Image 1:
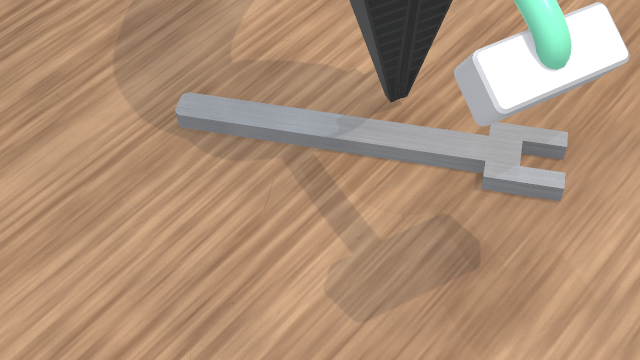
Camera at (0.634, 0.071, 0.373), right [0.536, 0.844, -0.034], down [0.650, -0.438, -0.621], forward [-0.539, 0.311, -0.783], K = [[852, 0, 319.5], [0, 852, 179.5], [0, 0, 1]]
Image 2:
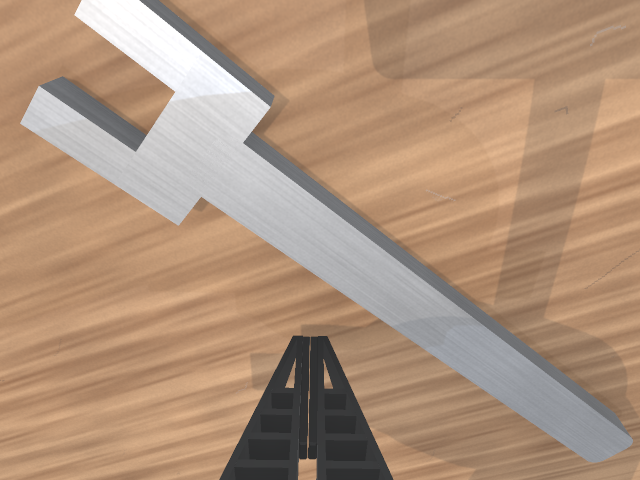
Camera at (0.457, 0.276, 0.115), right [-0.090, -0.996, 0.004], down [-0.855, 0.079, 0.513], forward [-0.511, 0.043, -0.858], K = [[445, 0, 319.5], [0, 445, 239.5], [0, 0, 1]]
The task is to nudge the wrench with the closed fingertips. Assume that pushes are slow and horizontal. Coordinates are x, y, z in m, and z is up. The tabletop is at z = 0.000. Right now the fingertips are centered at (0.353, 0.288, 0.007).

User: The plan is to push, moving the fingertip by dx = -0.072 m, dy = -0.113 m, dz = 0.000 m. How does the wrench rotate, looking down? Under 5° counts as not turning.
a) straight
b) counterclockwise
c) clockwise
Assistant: a

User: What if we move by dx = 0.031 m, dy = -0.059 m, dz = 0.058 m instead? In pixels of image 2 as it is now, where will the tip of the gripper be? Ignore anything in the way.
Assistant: (617, 426)

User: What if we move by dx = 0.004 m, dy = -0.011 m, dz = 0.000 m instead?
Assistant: (343, 331)
